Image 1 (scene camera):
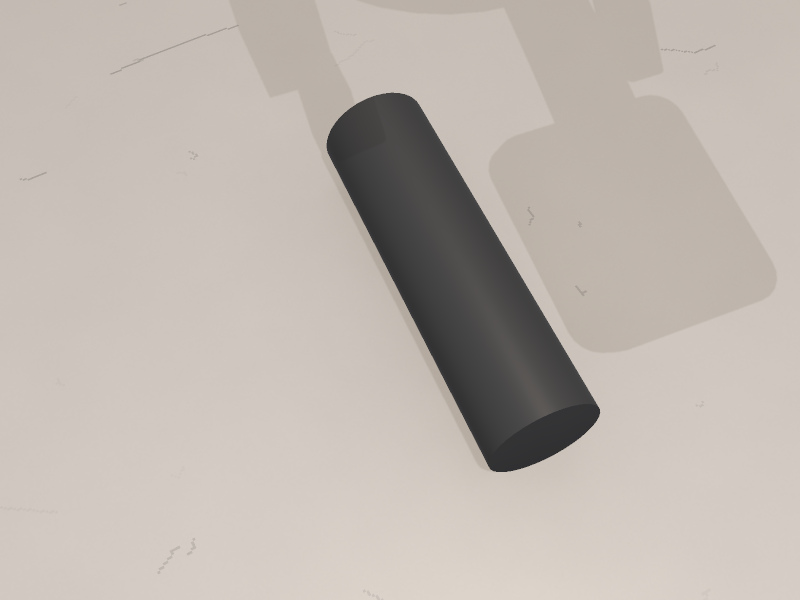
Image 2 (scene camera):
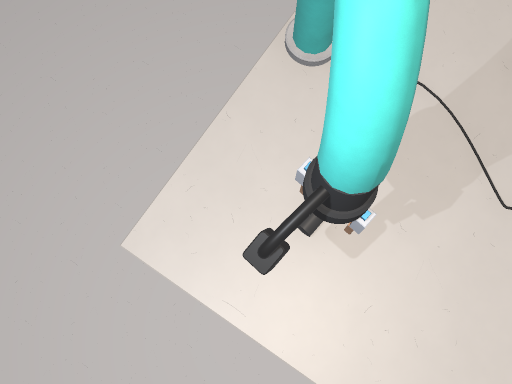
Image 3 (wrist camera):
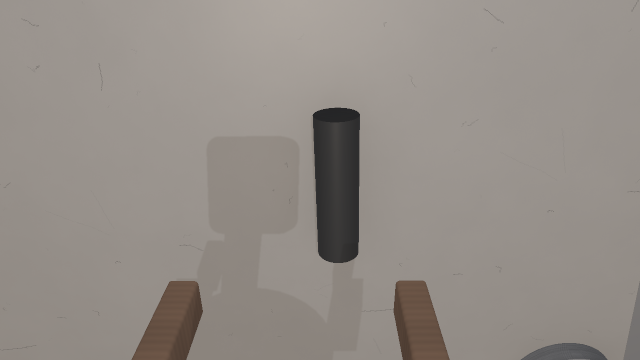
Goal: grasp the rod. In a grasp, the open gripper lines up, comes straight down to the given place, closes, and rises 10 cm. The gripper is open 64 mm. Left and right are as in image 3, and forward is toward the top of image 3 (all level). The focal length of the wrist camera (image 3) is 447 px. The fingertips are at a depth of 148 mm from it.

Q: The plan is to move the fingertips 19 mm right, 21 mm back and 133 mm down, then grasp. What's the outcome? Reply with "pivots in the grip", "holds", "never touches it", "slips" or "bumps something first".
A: never touches it

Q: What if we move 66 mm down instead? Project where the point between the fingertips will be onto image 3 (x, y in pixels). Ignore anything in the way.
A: (305, 201)

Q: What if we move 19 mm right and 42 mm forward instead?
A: (361, 184)

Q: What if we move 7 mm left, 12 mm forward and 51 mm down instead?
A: (287, 192)
